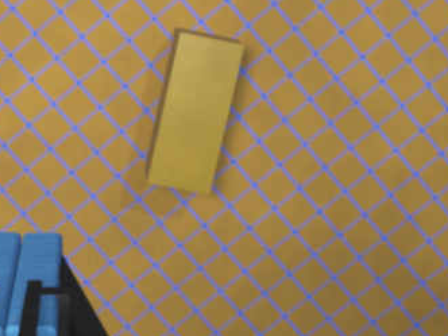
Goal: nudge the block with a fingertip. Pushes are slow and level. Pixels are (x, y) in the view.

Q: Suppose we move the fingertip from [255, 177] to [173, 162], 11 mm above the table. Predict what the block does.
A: It slides, and turns clockwise by about 30° (seen from above).

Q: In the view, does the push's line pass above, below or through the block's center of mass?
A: Below it
